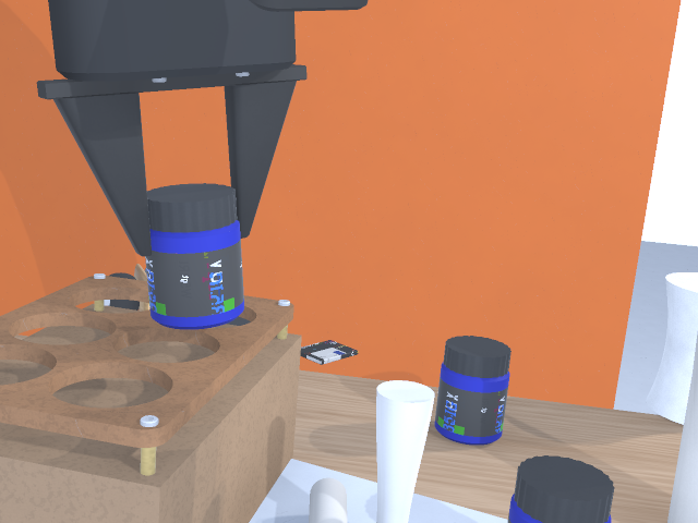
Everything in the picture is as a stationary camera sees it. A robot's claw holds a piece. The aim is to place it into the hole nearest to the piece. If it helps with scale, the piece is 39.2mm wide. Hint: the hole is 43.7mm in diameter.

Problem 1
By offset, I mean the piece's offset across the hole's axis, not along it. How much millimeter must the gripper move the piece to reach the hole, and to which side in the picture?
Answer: 12.4 mm to the left
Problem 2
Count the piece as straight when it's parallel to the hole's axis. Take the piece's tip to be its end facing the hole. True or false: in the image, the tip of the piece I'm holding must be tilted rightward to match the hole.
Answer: False
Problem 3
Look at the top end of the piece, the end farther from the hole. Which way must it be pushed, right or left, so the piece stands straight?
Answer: Right
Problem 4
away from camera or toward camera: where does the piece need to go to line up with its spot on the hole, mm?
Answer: toward camera, 7.1 mm
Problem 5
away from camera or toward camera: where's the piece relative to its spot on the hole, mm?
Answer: away from camera, 7.1 mm
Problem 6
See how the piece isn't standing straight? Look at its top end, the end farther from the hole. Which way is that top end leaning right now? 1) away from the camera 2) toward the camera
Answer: 2
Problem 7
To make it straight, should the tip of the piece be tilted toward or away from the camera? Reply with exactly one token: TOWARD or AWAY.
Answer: TOWARD
